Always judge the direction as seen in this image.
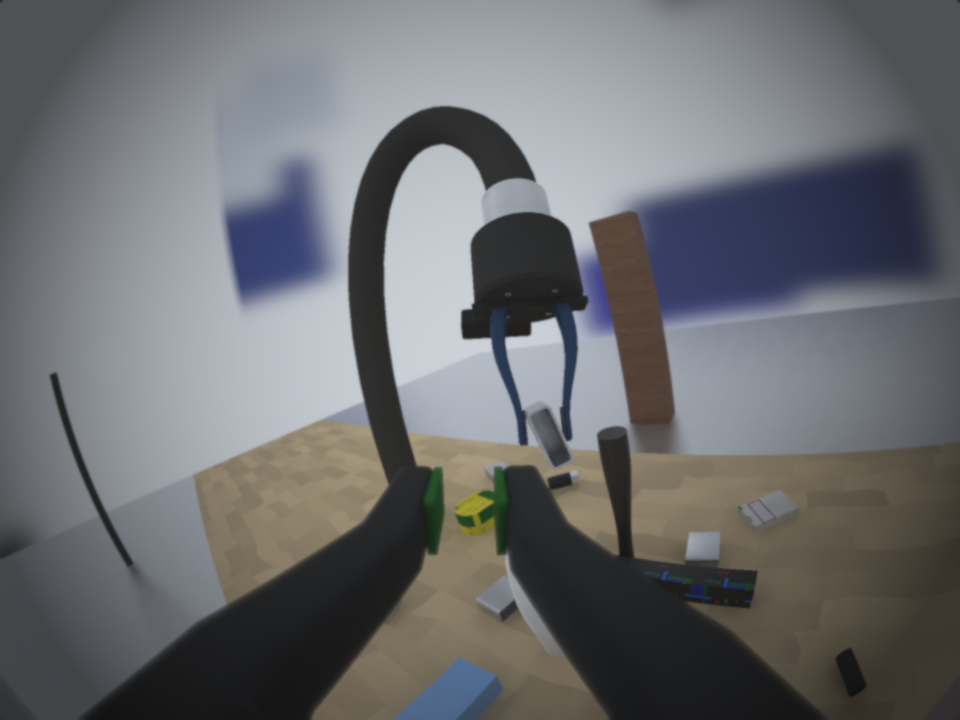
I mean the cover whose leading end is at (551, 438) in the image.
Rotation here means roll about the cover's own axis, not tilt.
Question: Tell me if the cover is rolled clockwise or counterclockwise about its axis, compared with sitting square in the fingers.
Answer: counterclockwise
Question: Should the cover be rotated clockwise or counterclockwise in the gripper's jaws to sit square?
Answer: clockwise
